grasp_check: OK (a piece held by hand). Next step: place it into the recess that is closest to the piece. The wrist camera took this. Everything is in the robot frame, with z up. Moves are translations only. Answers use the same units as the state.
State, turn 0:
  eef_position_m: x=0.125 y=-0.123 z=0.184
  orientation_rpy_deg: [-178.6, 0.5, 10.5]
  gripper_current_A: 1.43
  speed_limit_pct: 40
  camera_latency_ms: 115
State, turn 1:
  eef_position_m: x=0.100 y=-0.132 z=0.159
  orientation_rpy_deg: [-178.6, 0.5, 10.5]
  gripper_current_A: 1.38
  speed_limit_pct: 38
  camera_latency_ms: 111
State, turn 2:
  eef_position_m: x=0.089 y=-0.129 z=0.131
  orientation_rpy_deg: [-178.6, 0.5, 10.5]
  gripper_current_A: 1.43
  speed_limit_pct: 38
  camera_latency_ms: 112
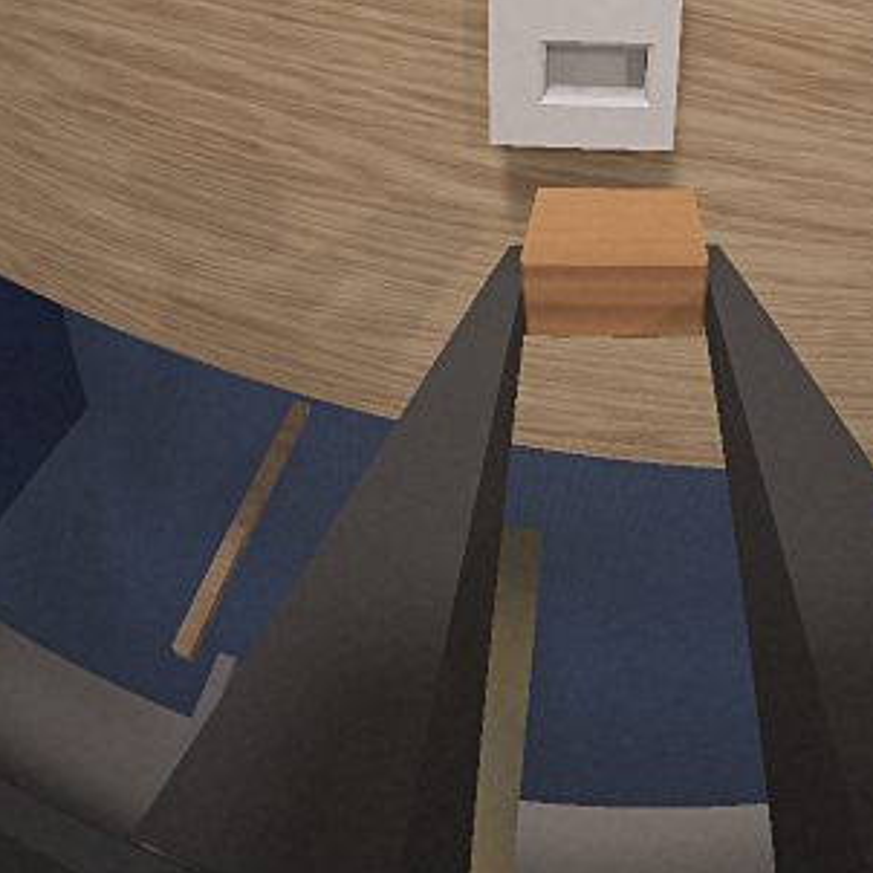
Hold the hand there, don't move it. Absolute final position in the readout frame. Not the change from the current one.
x=0.089 y=-0.129 z=0.131
